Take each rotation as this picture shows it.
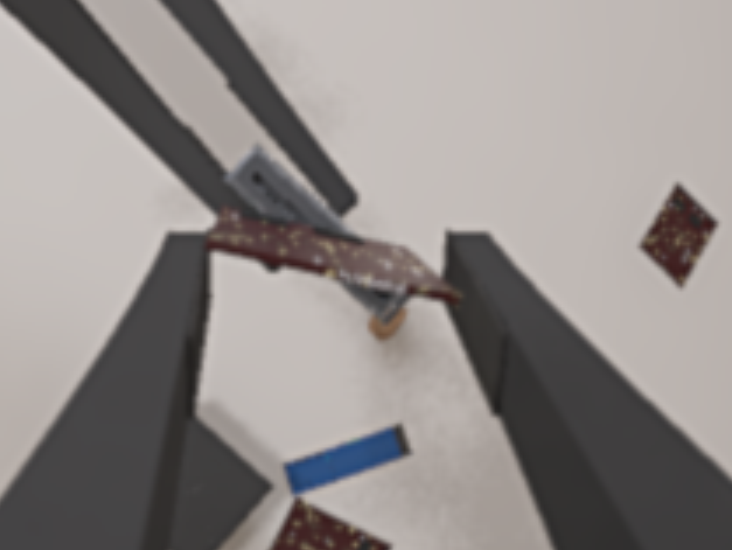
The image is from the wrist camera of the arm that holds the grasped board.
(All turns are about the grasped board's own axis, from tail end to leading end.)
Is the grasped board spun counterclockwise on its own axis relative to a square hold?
No
